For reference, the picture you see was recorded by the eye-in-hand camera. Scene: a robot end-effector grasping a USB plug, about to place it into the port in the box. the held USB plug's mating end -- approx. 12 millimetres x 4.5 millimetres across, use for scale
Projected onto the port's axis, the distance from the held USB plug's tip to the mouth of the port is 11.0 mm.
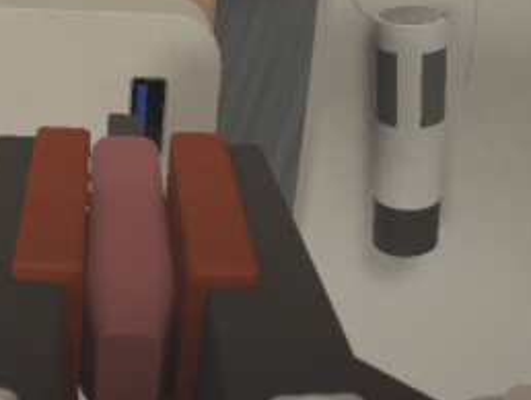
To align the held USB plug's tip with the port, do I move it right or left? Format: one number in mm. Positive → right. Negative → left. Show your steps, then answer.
Tip at (122, 153), port at (146, 117)
Gap along the axis ≈ 11.0 mm
Pushed straight in, it lands at (121, 124)
Its miss has a component of 26.2 px left
Scale that way ≈ 6.62 px/mm
Offset = 26.2 / 6.62 = 4.0 mm
So: 4.0

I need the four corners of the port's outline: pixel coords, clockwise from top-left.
(132, 78), (165, 79), (160, 156), (128, 154)

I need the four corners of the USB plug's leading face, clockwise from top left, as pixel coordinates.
(107, 112), (140, 113), (135, 192), (104, 191)

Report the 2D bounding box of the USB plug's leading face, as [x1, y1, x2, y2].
[104, 112, 140, 192]

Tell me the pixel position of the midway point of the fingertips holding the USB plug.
(124, 233)

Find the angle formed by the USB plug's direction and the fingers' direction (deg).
3°

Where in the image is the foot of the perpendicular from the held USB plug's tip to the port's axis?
(149, 146)
